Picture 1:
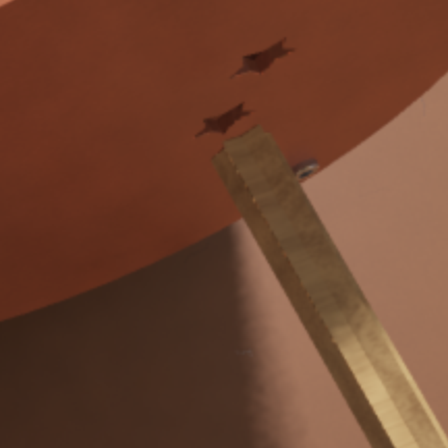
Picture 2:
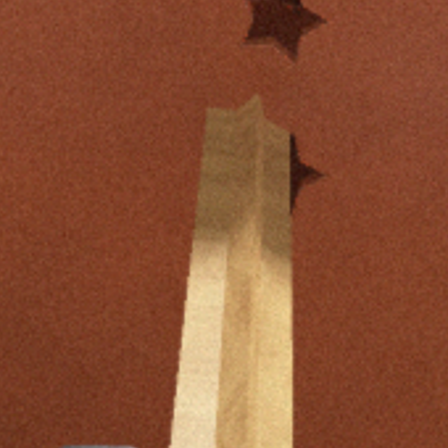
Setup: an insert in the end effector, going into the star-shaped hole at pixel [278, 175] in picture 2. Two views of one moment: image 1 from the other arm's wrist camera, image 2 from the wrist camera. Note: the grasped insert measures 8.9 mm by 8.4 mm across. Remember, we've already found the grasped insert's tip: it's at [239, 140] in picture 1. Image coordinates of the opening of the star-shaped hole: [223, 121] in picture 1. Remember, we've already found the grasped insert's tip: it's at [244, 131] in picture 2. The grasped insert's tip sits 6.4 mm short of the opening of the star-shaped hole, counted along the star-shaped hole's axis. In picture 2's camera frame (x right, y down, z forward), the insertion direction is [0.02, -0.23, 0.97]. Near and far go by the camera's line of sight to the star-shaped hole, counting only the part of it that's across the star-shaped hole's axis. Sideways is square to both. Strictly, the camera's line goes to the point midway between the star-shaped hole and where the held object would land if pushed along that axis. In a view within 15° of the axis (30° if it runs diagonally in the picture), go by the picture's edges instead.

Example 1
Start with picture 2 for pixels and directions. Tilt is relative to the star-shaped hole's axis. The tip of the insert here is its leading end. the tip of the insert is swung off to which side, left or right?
left

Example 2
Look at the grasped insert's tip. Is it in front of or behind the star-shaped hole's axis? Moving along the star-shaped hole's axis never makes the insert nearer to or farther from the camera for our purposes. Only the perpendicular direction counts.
in front

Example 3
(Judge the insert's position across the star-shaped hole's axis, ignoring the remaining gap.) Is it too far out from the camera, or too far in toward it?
Too far in toward the camera, 7 mm.

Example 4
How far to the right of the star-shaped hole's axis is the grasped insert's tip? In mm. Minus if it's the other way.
-4

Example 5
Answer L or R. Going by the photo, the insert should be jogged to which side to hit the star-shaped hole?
R
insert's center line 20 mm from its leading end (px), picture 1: [310, 265]
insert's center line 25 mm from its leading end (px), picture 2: [238, 244]
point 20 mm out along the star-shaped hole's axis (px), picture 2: [270, 263]
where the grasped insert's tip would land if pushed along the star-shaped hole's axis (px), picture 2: [247, 107]
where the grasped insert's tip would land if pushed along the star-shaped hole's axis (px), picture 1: [218, 101]

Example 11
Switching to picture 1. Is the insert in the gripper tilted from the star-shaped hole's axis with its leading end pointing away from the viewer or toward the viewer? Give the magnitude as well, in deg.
1° toward
